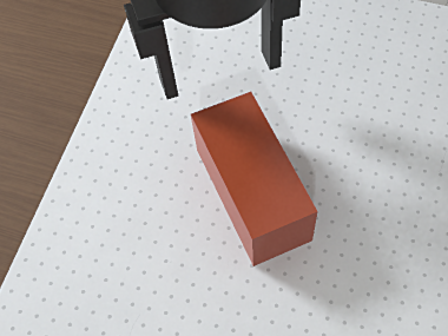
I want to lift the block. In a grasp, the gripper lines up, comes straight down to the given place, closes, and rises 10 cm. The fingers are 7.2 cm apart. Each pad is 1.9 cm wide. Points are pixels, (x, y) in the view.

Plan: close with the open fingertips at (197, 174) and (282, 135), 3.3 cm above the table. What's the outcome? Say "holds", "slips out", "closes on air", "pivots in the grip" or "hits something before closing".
holds
